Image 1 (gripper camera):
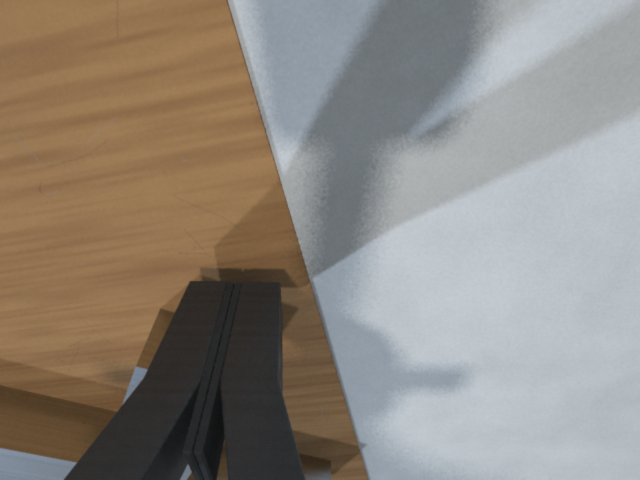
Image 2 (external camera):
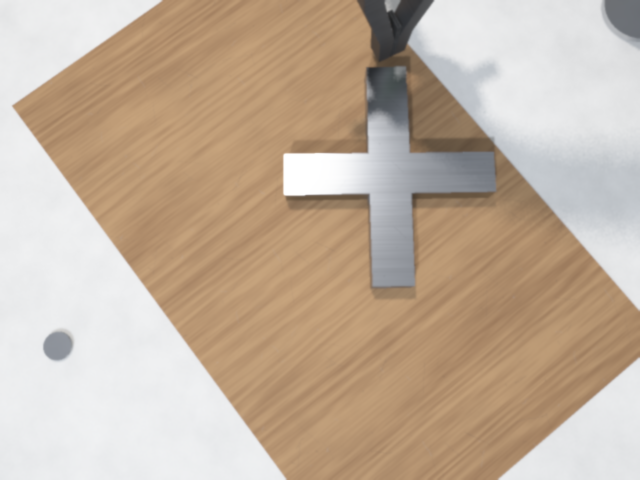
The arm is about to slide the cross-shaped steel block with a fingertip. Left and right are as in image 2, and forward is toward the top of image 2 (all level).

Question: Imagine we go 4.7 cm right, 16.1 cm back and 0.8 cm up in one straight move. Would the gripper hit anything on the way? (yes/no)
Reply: yes
